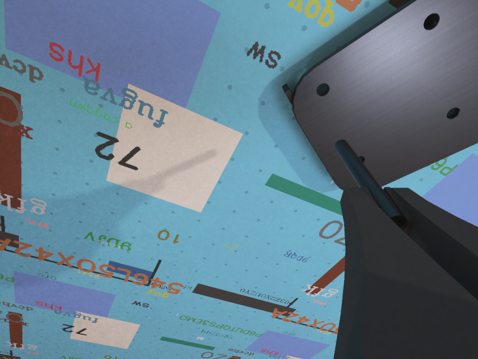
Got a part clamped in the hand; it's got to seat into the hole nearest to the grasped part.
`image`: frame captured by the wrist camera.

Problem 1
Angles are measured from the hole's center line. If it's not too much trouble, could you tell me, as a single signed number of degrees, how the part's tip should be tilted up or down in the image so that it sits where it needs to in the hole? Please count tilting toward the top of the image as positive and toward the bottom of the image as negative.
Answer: +2°

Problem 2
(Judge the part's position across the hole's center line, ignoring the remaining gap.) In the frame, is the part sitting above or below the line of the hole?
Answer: Below
